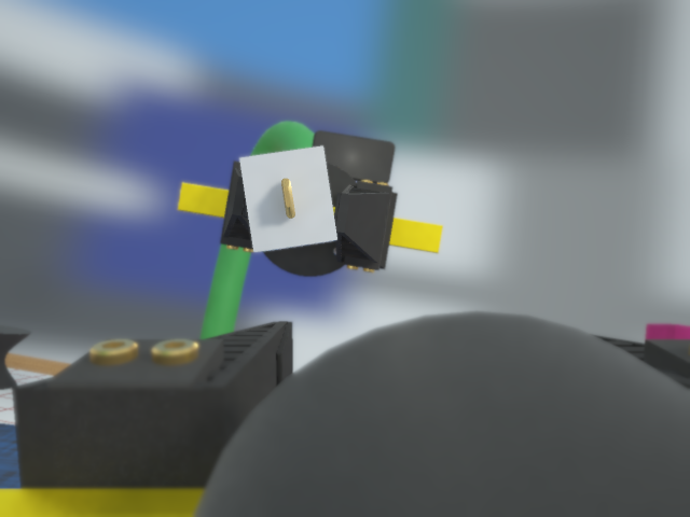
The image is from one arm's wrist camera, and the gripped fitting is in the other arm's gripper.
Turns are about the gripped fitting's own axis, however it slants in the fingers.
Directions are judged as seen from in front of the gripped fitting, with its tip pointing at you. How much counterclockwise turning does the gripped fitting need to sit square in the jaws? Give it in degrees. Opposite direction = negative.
-18

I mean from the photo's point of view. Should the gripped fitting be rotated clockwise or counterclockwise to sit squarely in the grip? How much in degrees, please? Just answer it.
18 degrees clockwise

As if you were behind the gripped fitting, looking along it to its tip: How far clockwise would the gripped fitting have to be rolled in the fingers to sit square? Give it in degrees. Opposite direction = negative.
-18

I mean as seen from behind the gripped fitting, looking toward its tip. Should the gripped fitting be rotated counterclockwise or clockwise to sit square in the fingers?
counterclockwise
